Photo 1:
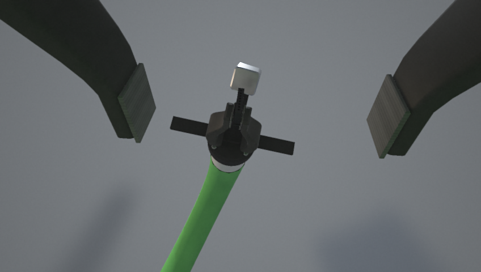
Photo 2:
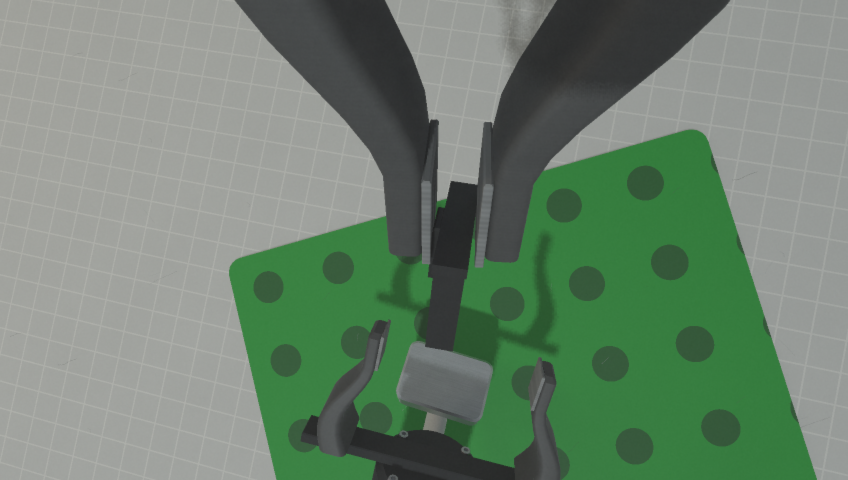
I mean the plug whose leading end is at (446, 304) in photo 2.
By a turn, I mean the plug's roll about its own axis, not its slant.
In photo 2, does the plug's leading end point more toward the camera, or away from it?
away

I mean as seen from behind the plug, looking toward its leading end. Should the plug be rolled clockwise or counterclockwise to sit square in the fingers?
counterclockwise

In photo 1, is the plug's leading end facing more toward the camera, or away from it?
toward
